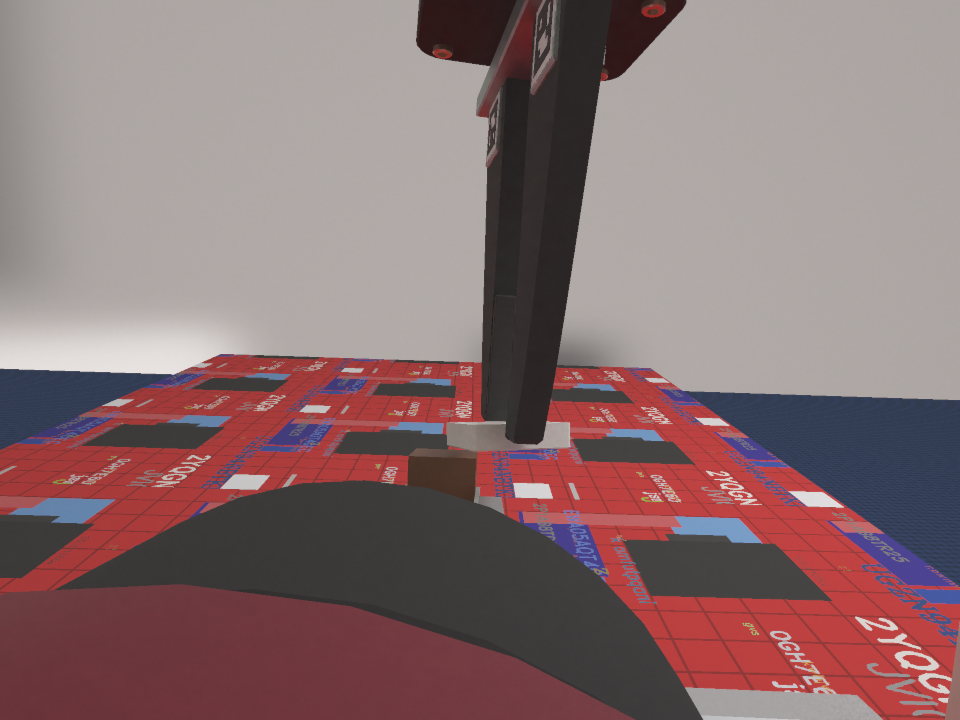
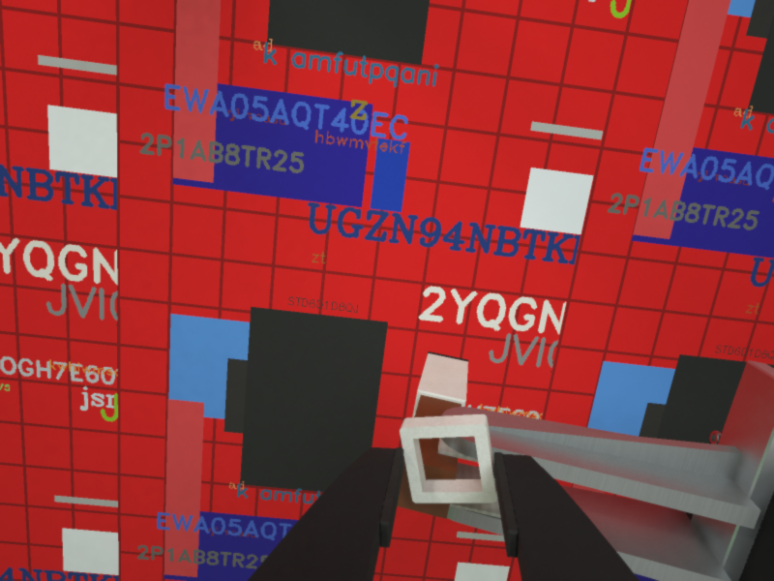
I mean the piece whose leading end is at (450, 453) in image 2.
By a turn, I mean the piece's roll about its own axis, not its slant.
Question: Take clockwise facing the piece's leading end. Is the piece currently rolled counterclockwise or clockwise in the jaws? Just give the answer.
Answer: clockwise
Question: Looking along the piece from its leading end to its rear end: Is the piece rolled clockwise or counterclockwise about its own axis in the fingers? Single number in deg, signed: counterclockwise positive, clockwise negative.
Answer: -9
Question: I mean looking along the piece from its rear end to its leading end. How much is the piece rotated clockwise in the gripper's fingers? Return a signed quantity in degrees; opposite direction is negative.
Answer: -9
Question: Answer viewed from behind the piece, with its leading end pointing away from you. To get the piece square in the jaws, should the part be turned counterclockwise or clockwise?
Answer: clockwise
